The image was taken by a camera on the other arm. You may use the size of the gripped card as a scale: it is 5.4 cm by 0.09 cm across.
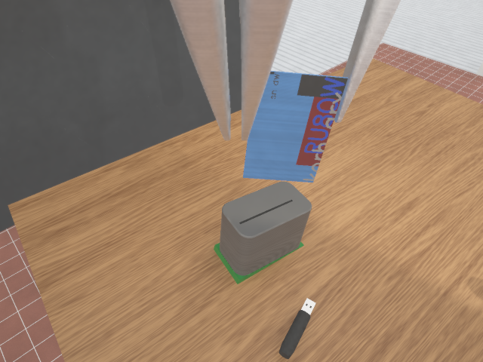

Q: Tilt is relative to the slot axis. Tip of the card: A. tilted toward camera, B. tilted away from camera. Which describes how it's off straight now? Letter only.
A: B
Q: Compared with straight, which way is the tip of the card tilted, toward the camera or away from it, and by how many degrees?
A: Away from the camera, 2°
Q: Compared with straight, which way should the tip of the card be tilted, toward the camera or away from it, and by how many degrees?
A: Toward the camera, 2°
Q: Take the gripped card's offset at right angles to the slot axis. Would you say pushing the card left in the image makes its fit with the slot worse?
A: No
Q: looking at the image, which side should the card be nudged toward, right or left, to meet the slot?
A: left
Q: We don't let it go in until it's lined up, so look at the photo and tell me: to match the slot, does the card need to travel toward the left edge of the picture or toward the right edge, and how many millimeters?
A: Toward the left edge, 3.4 mm
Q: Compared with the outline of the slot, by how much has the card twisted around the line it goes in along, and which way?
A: Clockwise, 33°.
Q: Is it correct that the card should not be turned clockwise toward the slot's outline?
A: Yes
